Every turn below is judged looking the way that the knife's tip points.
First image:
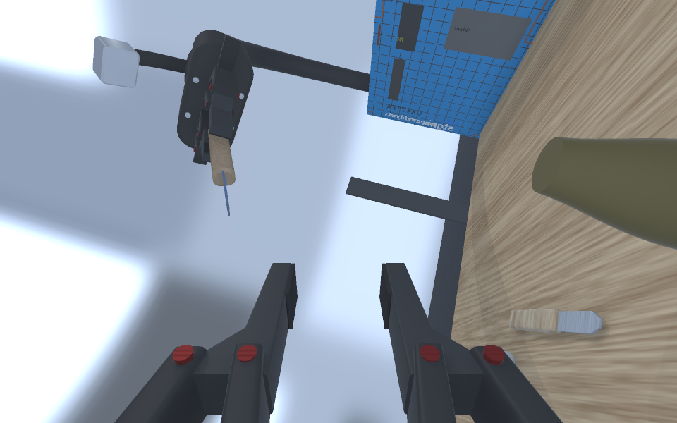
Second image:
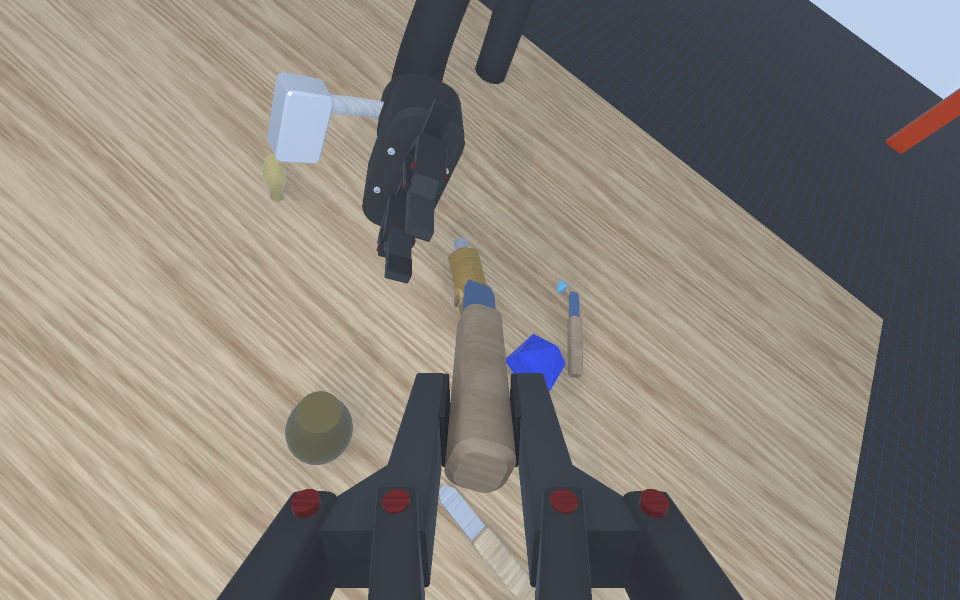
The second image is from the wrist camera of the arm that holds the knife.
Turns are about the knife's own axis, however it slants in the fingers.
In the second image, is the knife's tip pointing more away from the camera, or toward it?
Away

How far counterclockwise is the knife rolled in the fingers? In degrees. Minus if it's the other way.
-21.0

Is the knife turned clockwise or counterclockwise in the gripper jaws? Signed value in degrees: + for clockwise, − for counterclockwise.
21.0
